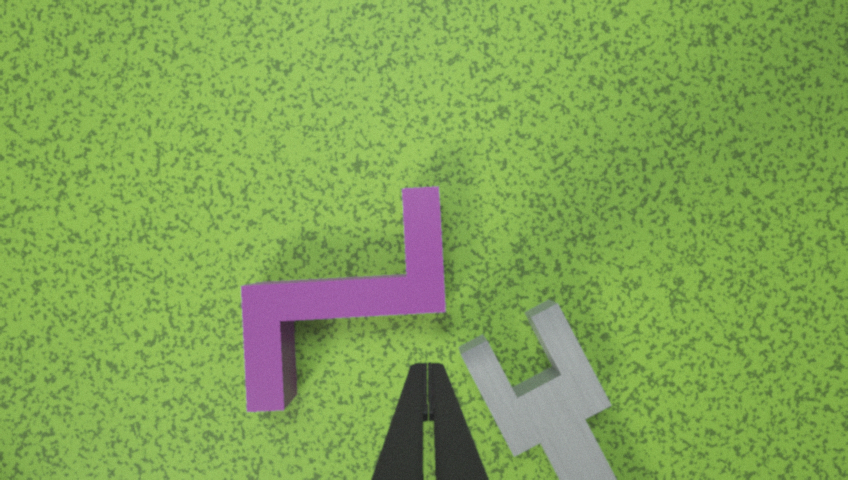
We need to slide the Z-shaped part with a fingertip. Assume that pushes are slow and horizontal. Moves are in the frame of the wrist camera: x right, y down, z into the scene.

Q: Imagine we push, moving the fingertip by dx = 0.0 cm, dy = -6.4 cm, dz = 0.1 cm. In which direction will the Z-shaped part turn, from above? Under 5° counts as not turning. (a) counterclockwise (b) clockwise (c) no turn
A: a

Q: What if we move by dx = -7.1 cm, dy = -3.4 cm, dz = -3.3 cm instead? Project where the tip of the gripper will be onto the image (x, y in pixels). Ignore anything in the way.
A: (208, 293)
